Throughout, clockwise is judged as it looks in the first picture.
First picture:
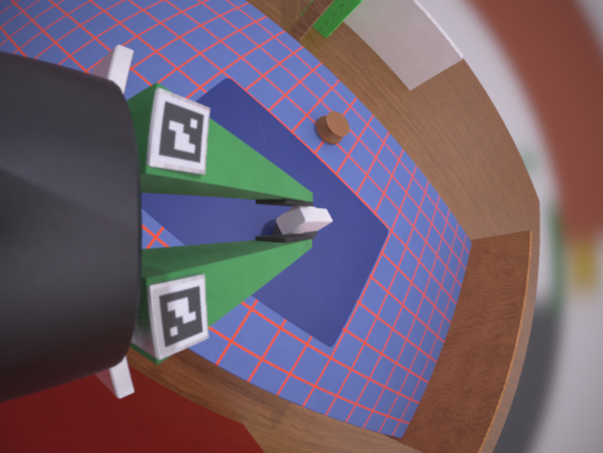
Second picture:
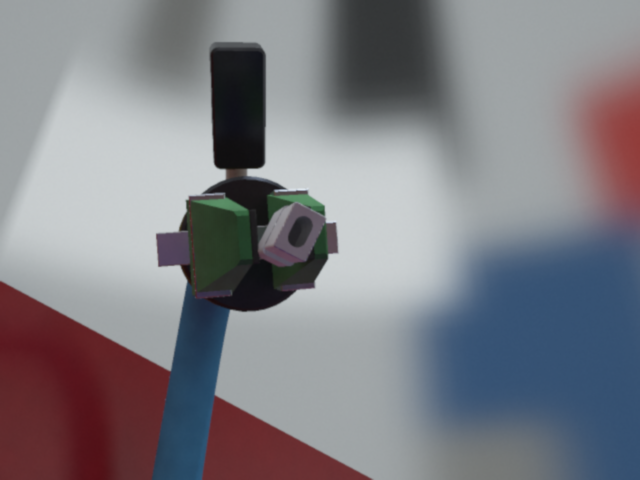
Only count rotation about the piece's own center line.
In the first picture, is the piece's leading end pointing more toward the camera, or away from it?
Away

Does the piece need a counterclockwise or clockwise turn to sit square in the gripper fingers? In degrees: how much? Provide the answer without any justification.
Clockwise, 31.1°
